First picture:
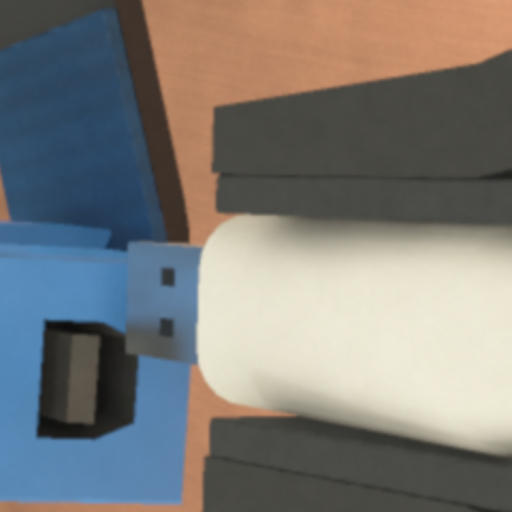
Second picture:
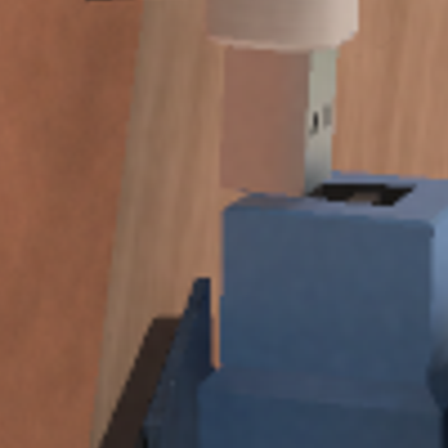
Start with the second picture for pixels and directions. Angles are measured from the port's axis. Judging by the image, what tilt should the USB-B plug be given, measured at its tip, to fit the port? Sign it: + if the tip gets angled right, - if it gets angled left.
2°
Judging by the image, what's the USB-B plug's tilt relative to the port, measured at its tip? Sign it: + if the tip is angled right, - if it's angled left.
-2°
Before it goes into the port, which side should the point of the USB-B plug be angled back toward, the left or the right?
It should be angled back toward the right.
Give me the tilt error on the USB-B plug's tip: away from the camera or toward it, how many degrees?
Away from the camera, 2°
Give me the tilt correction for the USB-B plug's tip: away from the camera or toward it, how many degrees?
Toward the camera, 2°
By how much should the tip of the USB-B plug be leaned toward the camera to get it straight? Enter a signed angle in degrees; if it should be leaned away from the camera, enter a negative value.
2°
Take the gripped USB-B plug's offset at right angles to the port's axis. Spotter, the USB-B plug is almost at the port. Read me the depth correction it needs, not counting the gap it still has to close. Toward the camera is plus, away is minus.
-4.5 mm
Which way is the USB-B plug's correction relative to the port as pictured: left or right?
Right
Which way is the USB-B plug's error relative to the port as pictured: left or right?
Left
